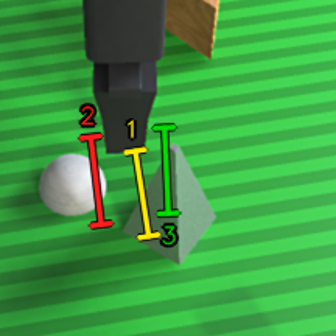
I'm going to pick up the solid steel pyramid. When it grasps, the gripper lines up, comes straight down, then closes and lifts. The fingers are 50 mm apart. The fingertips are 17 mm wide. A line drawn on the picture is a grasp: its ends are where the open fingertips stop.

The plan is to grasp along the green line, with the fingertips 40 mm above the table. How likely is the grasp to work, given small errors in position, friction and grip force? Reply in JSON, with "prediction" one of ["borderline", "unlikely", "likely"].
{"prediction": "likely"}
